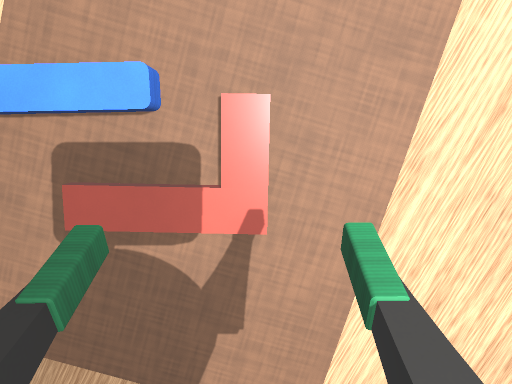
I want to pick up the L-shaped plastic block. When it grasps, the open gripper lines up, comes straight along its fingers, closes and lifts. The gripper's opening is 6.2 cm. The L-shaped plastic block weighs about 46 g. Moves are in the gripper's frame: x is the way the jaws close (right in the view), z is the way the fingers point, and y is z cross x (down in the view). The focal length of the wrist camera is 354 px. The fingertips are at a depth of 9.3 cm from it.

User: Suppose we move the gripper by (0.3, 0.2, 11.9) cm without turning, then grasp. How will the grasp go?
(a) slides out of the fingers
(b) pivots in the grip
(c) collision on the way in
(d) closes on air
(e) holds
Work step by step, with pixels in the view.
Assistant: Open fingertips: (192, 112) and (303, 111)
Their height above the table: 1.0 cm
Way in: clear.
The fingers overlap it by 0.3 cm from their tips.
Width at the pads: 2.6 cm
Once gripped, the pads press on it about 5° from head-on.
Weight: about 46 g
Center of mass: (191, 188)
The pads can hold that.
Answer: e

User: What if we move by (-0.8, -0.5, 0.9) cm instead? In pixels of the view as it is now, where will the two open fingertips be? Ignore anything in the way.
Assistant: (85, 206) and (308, 204)

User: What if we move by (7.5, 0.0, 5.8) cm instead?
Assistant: (343, 150) and (498, 148)

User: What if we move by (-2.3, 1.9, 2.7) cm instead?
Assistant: (83, 235) and (255, 234)

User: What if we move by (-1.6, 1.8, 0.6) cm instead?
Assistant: (73, 274) and (277, 272)

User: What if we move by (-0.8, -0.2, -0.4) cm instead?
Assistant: (66, 243) and (312, 241)

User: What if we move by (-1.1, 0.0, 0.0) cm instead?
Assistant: (64, 239) and (298, 237)
